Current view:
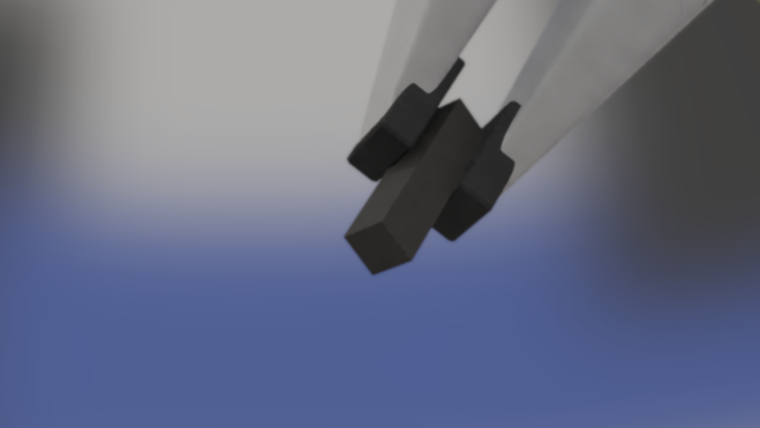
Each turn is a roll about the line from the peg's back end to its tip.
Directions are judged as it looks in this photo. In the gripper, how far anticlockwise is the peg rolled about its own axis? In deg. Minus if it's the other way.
-19

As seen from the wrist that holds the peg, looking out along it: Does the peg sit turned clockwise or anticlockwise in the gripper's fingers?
anticlockwise

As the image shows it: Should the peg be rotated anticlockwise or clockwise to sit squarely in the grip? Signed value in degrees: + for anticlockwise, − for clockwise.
19
